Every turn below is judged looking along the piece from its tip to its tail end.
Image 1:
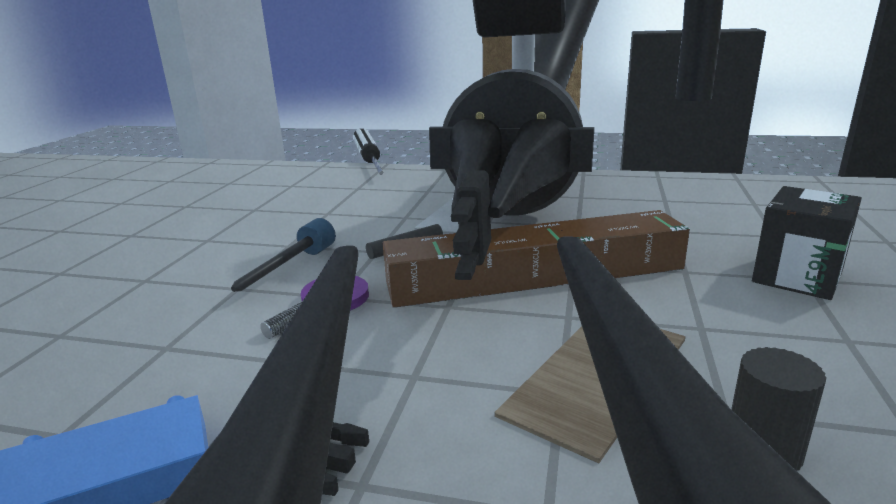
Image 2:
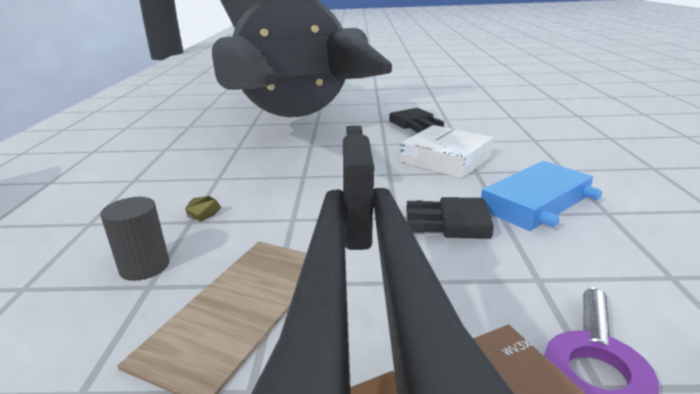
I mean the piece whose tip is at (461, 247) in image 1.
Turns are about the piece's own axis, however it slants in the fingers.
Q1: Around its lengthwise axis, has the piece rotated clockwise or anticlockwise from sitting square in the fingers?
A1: Anticlockwise
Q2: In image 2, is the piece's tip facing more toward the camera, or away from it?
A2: Away
